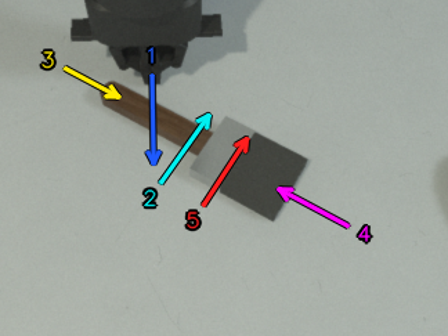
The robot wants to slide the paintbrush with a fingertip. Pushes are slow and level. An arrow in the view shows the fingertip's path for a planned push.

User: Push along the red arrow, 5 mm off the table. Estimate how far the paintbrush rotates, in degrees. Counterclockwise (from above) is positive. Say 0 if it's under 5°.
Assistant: 33
